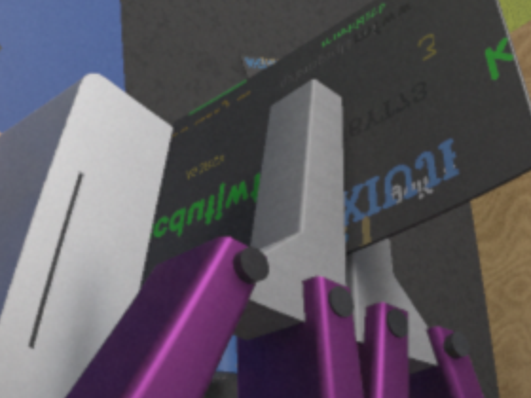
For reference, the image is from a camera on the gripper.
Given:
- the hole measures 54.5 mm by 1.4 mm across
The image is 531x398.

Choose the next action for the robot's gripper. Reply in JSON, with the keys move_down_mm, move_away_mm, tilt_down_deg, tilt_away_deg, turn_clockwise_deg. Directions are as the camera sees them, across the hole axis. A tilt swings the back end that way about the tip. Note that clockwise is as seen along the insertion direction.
{"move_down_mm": 0.2, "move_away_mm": 0.0, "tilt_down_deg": 0, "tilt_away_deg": 0, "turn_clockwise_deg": 0}
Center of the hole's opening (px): (57, 255)
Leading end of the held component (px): (155, 214)
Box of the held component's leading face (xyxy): [133, 126, 175, 317]
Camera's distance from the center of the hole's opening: 18.4 cm
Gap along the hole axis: 40.1 mm
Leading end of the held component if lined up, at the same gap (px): (155, 214)
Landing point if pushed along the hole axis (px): (57, 254)
